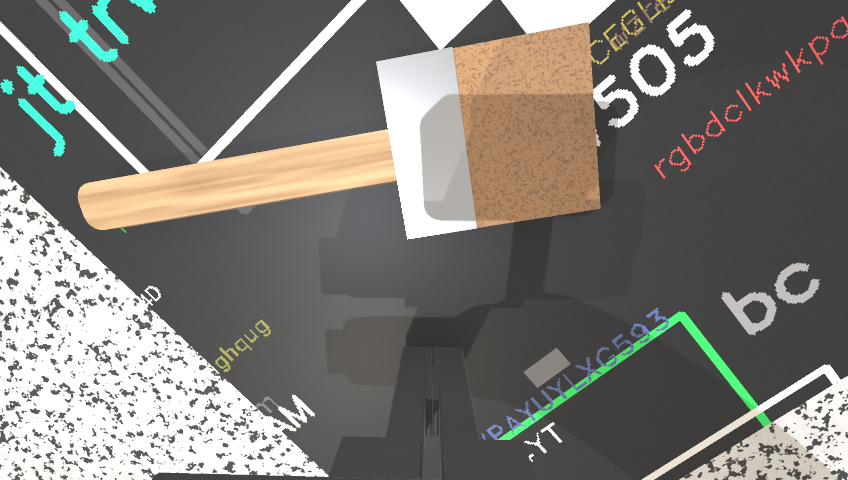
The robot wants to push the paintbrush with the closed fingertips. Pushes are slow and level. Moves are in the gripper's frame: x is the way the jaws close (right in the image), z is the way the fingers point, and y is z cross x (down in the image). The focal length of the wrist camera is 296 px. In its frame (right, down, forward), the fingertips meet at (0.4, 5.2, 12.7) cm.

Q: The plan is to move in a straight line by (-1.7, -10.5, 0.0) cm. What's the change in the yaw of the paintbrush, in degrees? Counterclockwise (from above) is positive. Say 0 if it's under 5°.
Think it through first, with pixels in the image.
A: The push goes from (432, 361) to (387, 103).
In the image, it goes mostly up.
The center of mass is at (396, 156).
The push's line passes through the center of mass.
Pushing up, through the center of mass, slides it with almost no turn.
Answer: 0
